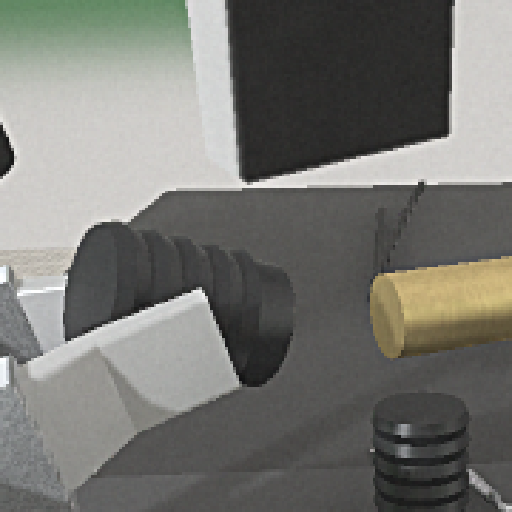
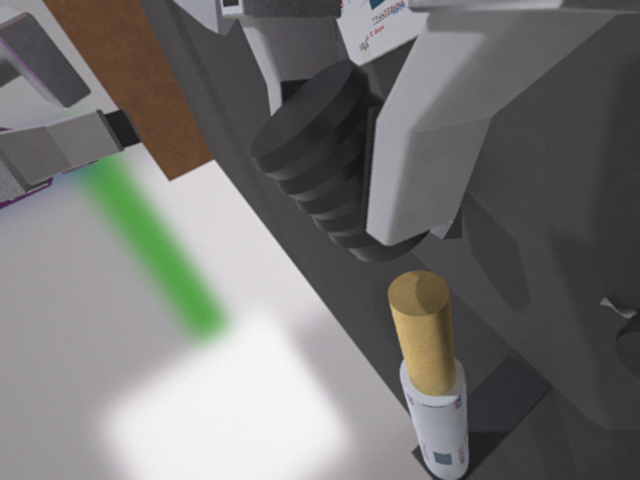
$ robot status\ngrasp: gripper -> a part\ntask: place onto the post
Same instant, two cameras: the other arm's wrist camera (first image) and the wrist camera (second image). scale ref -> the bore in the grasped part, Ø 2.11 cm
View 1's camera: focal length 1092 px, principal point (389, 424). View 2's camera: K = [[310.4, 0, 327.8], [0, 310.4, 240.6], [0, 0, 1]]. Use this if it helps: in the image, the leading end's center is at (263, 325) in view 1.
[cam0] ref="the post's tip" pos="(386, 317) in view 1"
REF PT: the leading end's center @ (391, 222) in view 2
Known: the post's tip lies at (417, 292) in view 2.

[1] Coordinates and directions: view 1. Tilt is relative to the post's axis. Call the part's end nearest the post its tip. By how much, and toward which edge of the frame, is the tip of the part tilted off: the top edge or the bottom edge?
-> 17° toward the bottom edge
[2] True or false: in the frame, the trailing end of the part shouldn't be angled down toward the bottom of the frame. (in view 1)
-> False
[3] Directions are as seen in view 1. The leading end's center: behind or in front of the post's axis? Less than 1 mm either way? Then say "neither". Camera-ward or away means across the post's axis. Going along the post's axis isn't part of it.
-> In front
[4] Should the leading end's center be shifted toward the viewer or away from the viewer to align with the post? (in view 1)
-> Away
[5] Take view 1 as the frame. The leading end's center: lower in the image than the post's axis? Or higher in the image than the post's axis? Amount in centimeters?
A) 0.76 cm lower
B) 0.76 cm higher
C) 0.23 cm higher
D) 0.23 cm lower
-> C
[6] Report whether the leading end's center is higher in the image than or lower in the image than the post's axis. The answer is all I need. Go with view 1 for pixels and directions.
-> Higher
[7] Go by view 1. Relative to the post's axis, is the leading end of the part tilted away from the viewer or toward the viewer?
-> Away
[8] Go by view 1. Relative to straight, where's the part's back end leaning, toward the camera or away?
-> It's leaning toward the camera.
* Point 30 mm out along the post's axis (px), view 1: (265, 335)
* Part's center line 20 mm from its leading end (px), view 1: (180, 310)
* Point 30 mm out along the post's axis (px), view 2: (406, 223)
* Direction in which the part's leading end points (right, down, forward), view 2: [0.61, 0.57, 0.55]
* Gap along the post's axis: 3.12 cm
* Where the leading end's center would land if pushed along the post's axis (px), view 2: (405, 293)
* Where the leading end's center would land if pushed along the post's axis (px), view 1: (390, 306)
